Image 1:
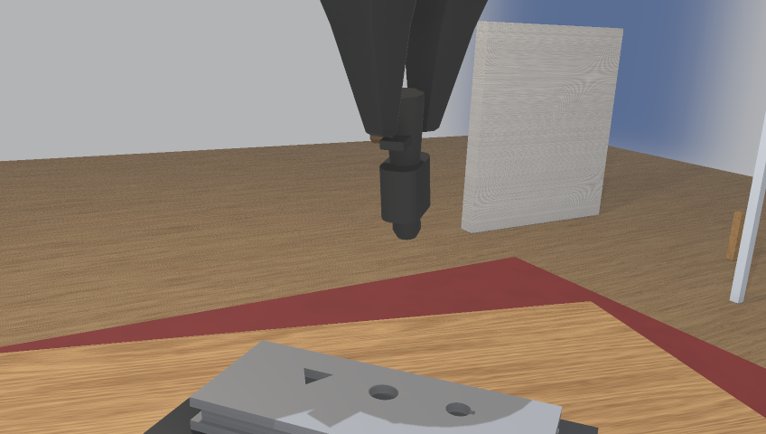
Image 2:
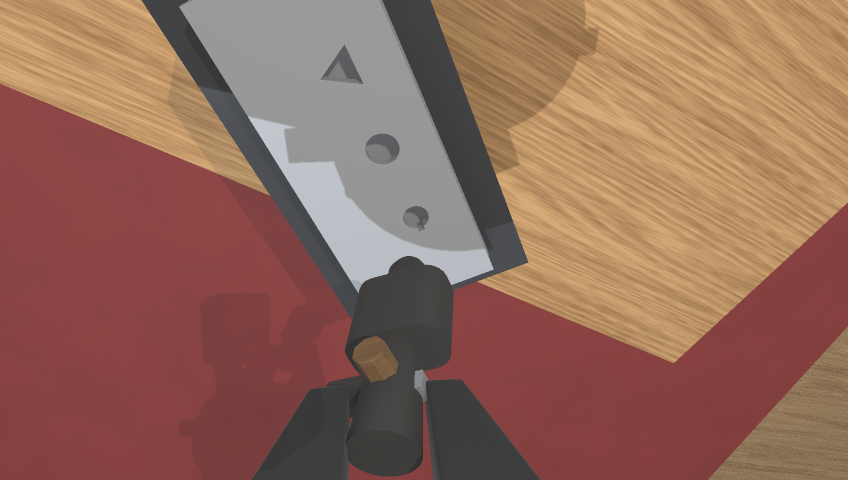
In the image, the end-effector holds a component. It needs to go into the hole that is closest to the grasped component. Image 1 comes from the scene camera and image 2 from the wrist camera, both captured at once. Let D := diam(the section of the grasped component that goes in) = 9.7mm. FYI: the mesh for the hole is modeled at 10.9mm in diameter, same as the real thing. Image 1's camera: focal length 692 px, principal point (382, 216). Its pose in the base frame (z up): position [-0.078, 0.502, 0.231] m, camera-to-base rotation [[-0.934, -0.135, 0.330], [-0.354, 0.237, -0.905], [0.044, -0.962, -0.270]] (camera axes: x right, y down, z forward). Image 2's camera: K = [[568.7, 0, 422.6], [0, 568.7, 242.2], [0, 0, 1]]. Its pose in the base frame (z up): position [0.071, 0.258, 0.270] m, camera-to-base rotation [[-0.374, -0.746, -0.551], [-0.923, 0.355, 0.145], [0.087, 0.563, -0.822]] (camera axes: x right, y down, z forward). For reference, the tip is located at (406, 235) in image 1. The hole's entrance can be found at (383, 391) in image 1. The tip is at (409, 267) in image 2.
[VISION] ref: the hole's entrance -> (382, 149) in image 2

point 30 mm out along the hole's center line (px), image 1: (387, 316)
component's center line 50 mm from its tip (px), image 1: (403, 93)
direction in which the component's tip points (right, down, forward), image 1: [0.04, 0.91, 0.40]
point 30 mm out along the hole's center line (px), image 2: (385, 195)
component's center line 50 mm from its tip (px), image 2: (383, 453)
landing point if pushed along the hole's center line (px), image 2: (397, 157)
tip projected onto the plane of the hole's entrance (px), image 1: (398, 390)
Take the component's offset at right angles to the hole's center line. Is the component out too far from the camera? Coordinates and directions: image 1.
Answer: Yes
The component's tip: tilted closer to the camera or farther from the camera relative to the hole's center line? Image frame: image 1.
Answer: farther
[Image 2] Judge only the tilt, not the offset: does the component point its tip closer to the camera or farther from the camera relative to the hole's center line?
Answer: closer
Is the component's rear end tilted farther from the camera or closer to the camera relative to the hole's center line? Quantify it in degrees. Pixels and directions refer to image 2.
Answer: farther, 2 degrees
